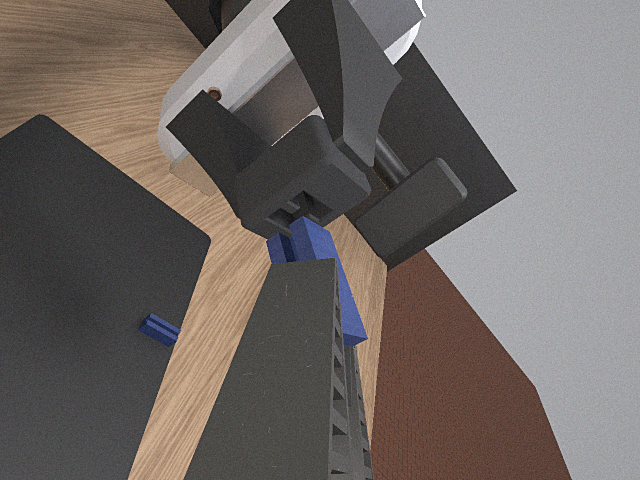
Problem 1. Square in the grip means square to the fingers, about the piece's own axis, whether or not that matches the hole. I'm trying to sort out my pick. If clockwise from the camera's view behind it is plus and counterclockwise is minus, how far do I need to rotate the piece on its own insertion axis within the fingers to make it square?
25°
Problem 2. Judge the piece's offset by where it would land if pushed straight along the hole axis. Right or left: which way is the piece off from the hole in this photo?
It's off to the left.
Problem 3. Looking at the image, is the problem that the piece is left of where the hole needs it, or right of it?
It's left of it.
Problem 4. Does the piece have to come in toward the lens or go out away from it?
in
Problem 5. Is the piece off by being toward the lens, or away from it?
Away from the lens, 1 mm.
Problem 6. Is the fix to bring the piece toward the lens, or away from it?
Toward the lens, 1 mm.
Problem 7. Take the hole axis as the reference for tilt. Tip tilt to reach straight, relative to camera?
3° away from the camera.
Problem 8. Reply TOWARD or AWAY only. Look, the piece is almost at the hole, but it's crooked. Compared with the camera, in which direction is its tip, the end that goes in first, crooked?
TOWARD
